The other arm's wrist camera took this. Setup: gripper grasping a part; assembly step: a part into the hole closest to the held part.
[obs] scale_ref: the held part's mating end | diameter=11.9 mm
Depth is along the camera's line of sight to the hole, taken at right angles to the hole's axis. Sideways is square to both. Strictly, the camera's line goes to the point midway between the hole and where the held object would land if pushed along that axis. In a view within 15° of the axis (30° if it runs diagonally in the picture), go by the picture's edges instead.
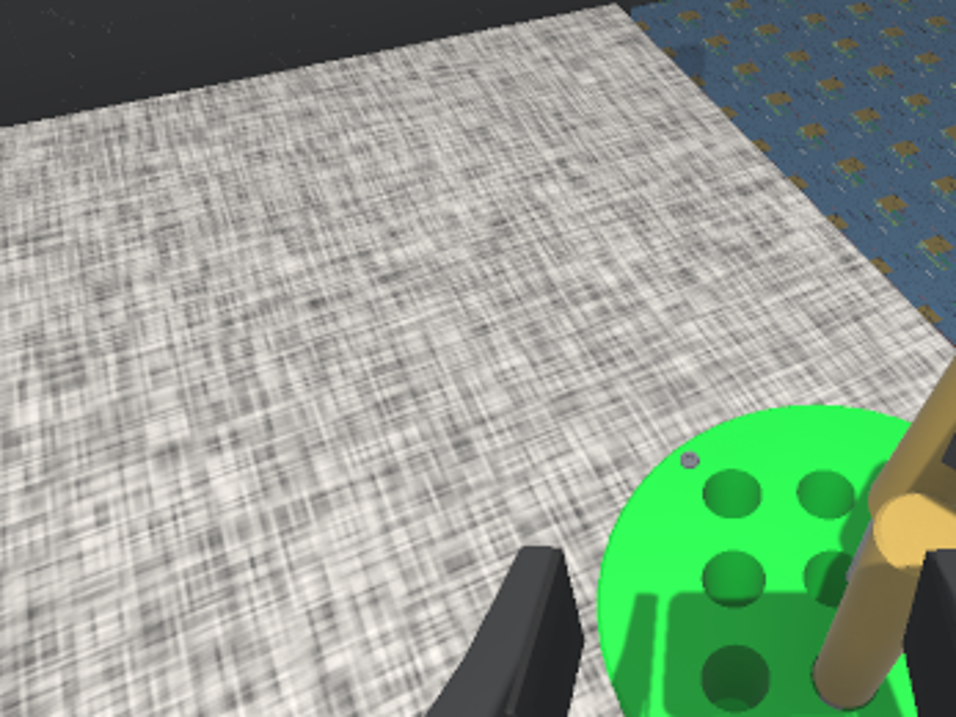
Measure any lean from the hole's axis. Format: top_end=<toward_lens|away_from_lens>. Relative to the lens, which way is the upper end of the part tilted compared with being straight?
top_end=toward_lens
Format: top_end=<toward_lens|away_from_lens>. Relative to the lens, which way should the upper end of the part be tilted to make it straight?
top_end=away_from_lens
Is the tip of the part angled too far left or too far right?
Too far left
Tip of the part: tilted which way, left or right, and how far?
6° to the left
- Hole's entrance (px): [834, 578]
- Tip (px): [849, 577]
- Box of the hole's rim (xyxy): [803, 550, 866, 607]
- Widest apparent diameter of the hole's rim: 65 px
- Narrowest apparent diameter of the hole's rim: 56 px
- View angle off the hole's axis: 28°
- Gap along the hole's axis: 0.0045 m
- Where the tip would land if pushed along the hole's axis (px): [846, 584]
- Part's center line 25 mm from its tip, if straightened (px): [867, 534]
